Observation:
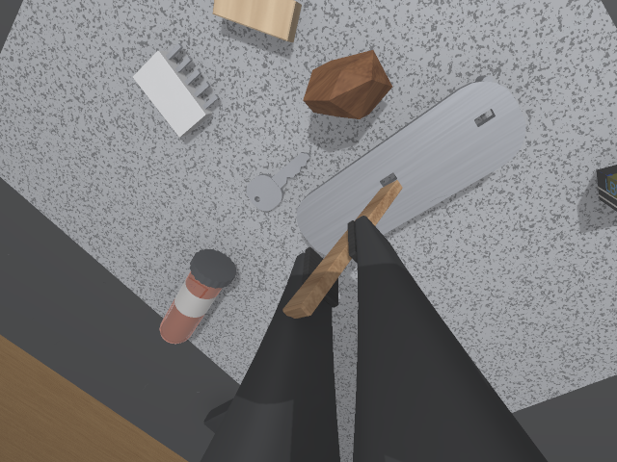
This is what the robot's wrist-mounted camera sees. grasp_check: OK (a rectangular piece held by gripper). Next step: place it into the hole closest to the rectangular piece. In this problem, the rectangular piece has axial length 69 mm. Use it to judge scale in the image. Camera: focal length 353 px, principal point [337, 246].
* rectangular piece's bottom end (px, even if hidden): [391, 187]
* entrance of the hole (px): [388, 180]
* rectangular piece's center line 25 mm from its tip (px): [365, 221]
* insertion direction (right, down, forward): [0.18, -0.44, 0.88]
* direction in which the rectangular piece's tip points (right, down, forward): [0.46, -0.57, 0.68]
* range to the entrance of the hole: 19.7 cm
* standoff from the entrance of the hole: 55.9 mm
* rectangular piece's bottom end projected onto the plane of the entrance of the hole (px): [396, 156]
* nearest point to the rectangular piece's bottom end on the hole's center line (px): [381, 218]
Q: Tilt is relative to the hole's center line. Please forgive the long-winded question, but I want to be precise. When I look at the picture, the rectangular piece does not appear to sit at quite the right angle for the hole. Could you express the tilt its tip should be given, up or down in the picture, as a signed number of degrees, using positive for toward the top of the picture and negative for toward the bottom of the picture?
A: -12°
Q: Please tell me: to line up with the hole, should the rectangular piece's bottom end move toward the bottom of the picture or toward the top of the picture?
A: down
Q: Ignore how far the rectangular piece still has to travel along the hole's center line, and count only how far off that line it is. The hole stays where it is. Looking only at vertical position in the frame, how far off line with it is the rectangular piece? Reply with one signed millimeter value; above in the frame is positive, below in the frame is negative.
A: +13.0 mm
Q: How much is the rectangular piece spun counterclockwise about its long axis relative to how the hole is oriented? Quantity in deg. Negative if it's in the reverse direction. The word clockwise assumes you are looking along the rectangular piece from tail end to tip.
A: 0
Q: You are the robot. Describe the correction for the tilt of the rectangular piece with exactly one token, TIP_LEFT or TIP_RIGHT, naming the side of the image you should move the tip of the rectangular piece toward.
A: TIP_LEFT
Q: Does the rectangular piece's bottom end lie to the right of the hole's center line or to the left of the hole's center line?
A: right
